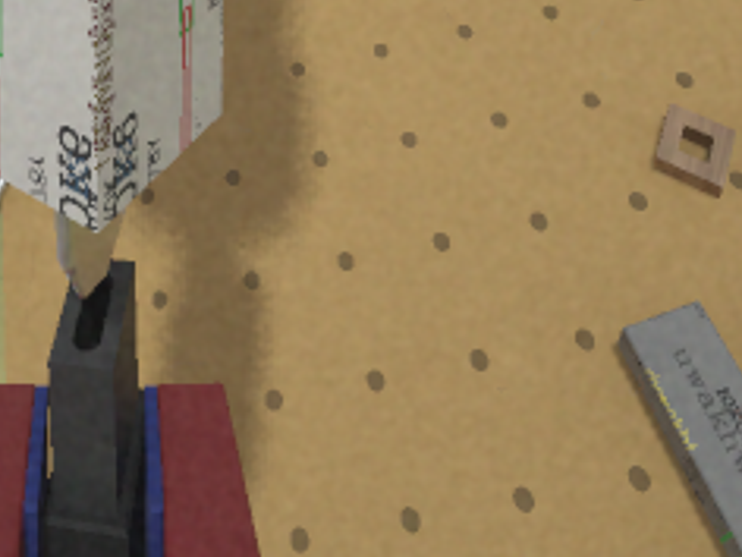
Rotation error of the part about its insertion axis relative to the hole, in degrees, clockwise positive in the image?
+27
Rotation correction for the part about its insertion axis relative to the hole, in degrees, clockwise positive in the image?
-27
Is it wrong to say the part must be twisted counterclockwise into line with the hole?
No
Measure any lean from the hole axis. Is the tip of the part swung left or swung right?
It's swung left.
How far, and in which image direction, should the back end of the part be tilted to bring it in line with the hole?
2° to the left
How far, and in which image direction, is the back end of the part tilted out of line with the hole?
2° to the right
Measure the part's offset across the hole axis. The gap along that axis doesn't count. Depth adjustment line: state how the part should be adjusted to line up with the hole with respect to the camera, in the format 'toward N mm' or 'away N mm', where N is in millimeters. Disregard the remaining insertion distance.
away 9 mm
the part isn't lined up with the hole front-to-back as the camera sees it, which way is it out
forward, toward the camera
